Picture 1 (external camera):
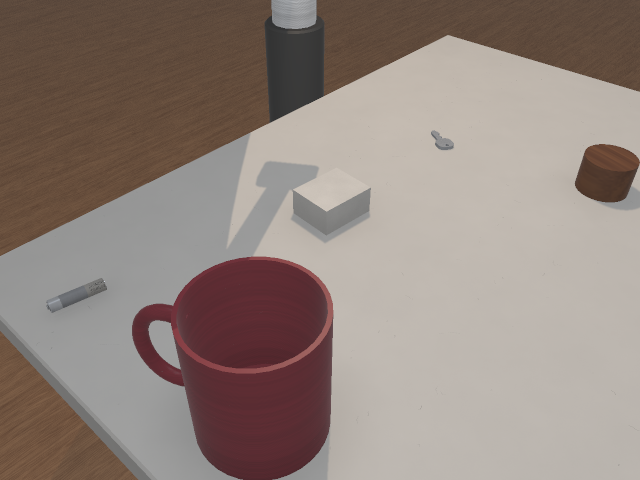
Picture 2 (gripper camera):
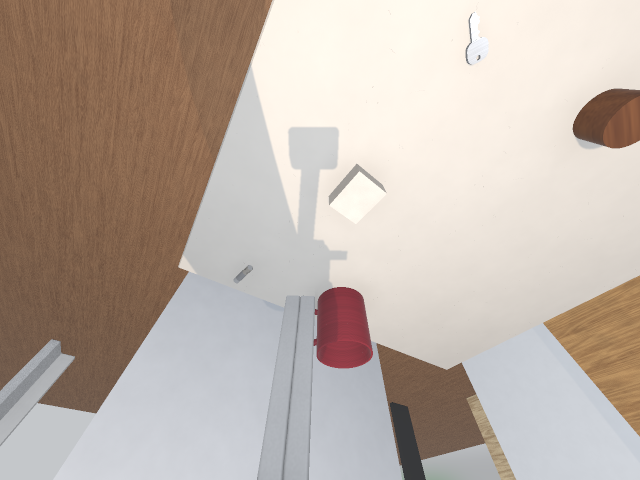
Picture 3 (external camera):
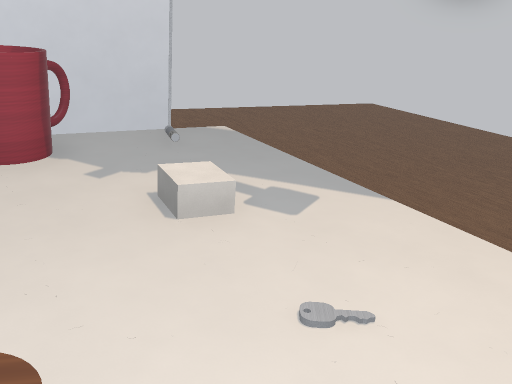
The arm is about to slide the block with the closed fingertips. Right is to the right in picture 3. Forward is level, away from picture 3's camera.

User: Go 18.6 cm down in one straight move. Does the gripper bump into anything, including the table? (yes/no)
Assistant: no
